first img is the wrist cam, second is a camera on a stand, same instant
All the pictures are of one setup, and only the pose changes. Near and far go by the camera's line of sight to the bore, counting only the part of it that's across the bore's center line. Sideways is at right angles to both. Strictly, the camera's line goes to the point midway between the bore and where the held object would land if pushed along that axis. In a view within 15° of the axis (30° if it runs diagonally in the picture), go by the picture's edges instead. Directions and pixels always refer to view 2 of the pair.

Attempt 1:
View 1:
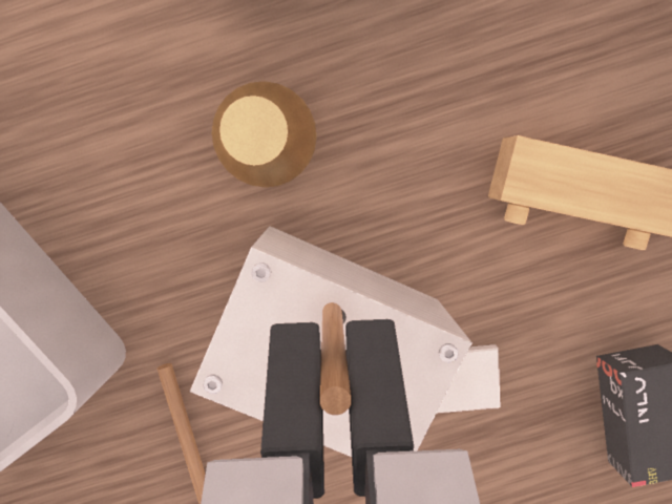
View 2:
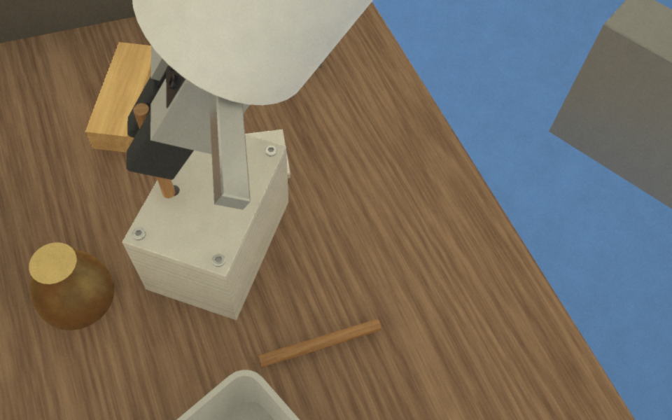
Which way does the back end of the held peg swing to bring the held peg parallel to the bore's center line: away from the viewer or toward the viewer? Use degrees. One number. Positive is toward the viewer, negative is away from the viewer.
0
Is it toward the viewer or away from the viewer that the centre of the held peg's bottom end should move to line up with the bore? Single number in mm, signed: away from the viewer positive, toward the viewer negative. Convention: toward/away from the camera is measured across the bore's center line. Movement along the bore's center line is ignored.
1
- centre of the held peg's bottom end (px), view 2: (168, 192)
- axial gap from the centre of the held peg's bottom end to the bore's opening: 0 mm

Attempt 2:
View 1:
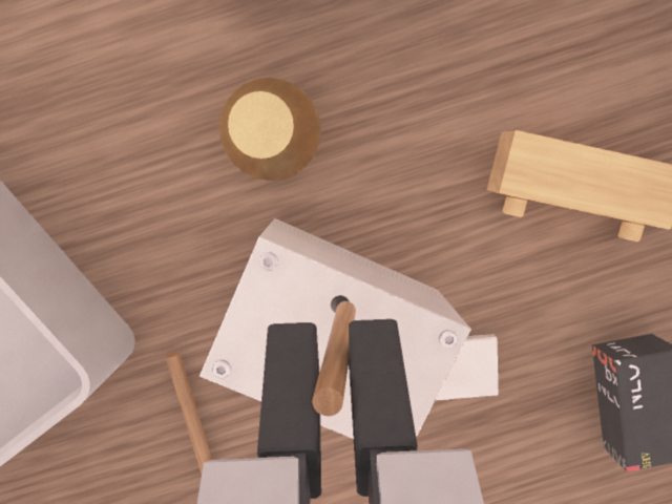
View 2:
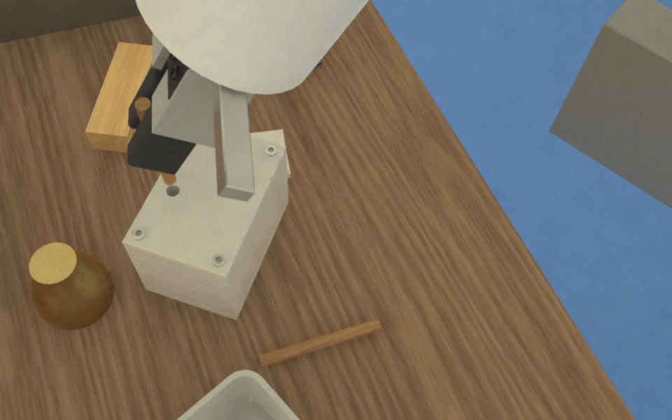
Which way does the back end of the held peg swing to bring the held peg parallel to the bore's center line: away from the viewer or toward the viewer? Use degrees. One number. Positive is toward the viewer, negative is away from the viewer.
-5
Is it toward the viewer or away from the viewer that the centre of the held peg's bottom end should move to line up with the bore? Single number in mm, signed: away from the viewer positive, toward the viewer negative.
-2
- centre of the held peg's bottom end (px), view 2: (169, 179)
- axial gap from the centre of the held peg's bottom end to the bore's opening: 7 mm

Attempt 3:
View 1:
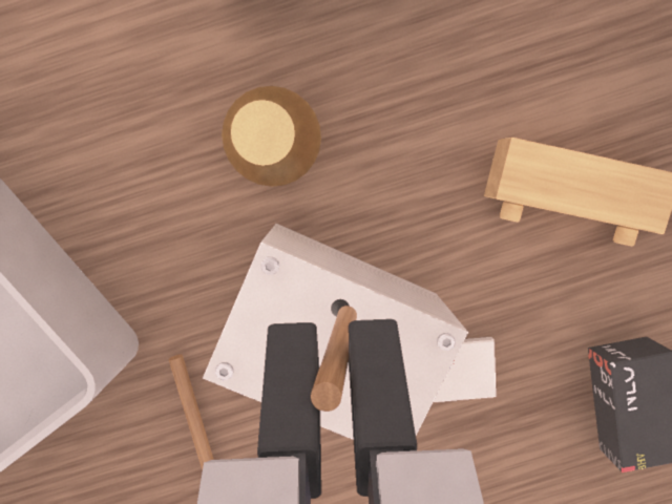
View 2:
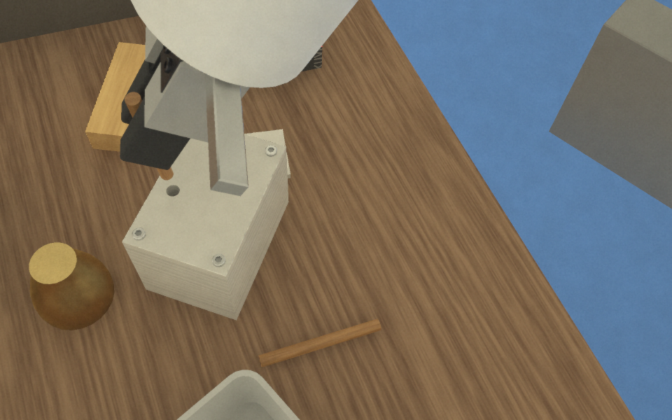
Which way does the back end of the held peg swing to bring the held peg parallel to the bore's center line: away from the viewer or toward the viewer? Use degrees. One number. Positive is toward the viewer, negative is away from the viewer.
-5
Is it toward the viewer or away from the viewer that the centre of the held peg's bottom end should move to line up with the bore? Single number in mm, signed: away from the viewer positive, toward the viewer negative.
-2
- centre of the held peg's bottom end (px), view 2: (166, 174)
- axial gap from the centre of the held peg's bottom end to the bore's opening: 11 mm

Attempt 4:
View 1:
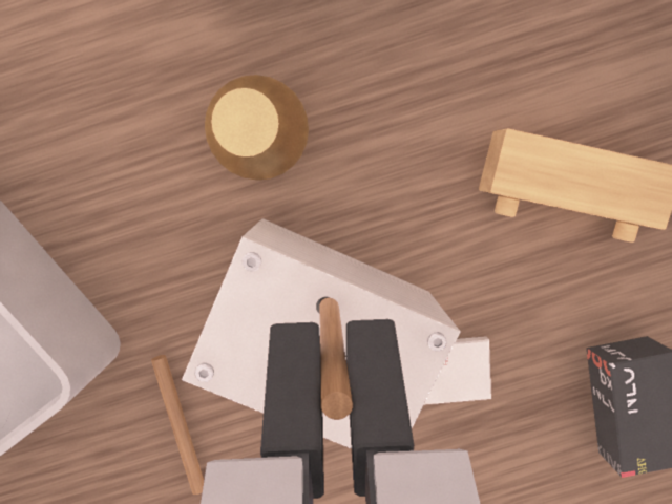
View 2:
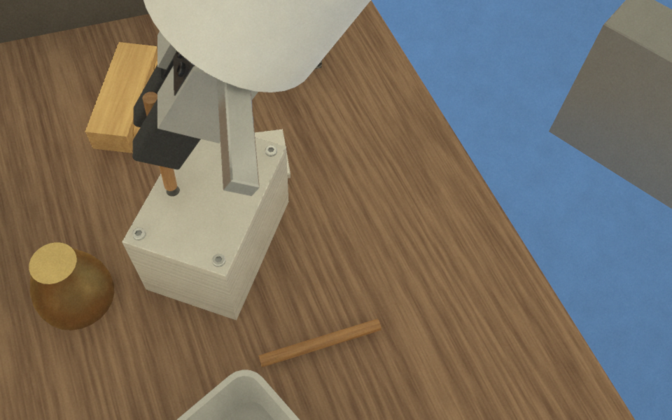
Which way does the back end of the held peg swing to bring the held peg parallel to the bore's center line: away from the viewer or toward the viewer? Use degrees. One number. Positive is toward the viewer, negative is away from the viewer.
0
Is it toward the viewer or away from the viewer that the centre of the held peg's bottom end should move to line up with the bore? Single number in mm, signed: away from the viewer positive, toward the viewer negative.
-1
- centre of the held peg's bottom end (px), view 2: (170, 185)
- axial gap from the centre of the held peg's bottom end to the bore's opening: 3 mm

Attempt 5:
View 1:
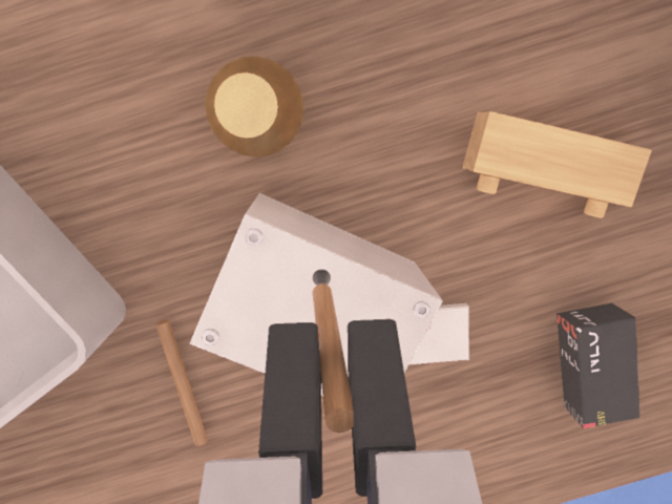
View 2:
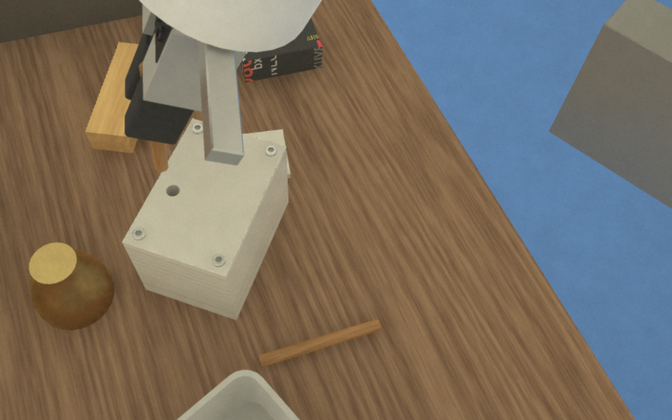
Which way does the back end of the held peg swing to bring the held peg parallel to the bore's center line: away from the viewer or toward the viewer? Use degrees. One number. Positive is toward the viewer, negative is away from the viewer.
1
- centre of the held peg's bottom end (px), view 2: (161, 166)
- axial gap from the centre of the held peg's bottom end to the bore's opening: 20 mm

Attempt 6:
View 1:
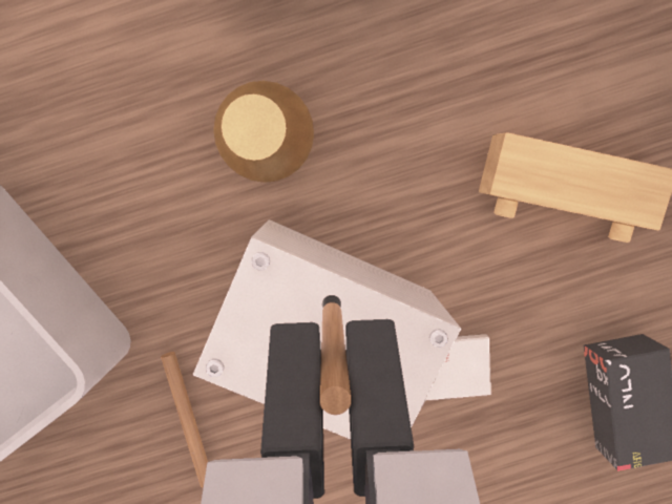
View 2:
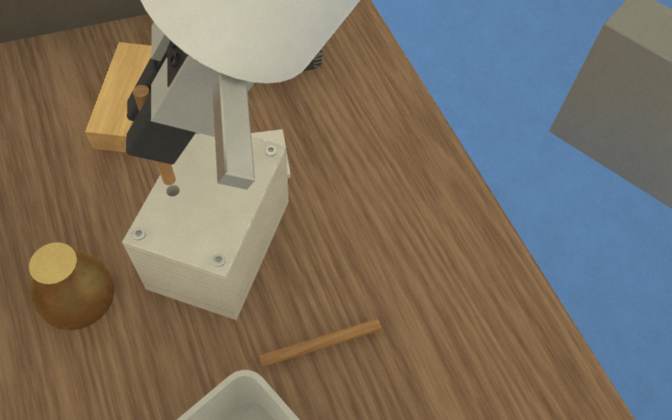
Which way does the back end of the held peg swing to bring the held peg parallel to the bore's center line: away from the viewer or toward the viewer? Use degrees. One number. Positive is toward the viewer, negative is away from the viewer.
0
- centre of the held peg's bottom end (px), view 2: (169, 179)
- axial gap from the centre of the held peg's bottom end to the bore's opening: 9 mm
